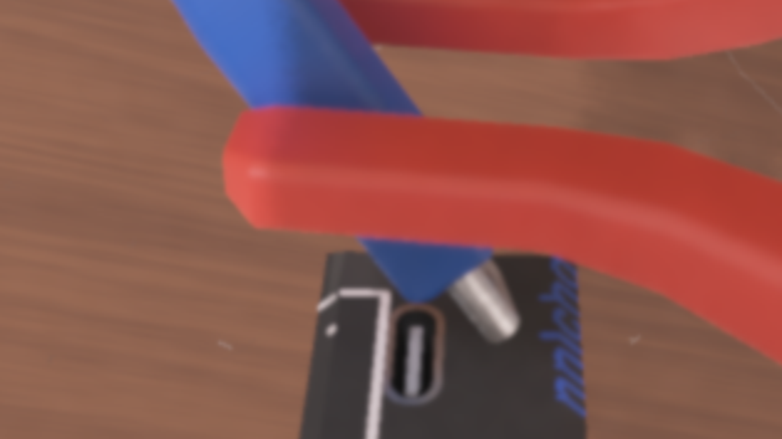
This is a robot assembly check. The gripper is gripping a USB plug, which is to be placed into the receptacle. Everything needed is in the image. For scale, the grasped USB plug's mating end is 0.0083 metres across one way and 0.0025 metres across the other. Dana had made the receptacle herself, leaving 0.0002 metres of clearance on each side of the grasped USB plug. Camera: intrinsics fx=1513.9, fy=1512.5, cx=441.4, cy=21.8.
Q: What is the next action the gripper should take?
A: Swing the USB plug's rear end 32.2 degrees to the right and 3.0 degrees nearer to the camera, pivoting on its leading end. Turn it 15.0 degrees clockwise, as seen from its rear end. Move the USB plug 6 mm to the left. Then guide it straight in.

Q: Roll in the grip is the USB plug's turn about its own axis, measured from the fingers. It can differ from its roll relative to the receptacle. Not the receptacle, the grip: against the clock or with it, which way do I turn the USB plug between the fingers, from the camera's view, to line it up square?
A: with

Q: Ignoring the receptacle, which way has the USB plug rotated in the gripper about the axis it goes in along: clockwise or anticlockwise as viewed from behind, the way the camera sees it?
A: anticlockwise

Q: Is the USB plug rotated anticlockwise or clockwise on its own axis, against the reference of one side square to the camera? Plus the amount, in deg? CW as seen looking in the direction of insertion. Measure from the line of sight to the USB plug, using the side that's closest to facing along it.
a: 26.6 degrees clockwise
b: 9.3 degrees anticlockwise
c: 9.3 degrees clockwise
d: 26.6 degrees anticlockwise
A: c
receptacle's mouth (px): (414, 352)
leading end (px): (494, 306)
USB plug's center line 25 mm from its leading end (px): (281, 31)
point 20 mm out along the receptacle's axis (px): (409, 114)
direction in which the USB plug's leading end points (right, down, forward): [0.53, 0.75, 0.40]
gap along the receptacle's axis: 4 mm
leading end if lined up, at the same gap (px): (413, 307)
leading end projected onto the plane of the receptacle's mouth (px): (494, 351)
